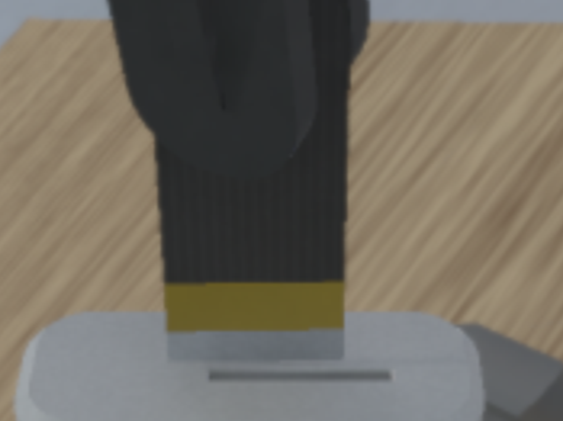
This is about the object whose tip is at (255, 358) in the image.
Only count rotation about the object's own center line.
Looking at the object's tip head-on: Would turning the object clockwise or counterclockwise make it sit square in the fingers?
Counterclockwise
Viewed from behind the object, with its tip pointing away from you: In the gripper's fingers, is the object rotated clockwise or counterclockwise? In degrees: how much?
26° counterclockwise
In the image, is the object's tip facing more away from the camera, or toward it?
Away
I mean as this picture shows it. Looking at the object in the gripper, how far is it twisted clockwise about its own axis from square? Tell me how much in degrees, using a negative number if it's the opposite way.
-26
